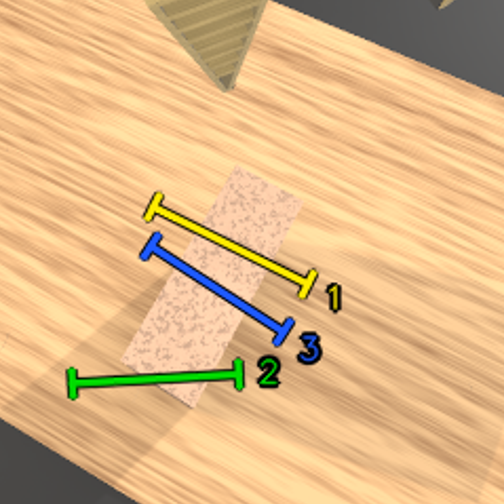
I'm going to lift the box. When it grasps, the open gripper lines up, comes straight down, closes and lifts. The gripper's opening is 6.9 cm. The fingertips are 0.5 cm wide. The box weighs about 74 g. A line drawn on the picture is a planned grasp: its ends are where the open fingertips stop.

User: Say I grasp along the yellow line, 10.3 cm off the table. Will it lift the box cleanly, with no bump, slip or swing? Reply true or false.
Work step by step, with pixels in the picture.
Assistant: Open fingertips: [153, 206] and [307, 284]
Way in: clear.
Between the pads: nothing. They close 0.5 cm short of it.
Answer: false
